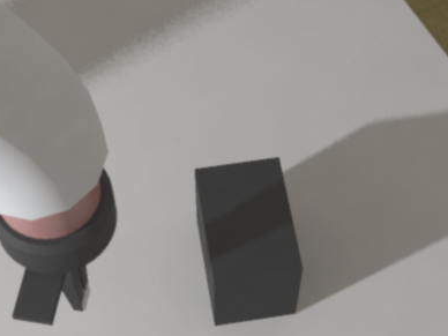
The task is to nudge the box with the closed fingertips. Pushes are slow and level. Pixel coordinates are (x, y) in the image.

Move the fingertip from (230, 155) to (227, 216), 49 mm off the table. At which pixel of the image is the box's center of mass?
(246, 243)

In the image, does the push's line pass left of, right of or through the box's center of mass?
Left of it

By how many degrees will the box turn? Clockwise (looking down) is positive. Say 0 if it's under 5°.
-13
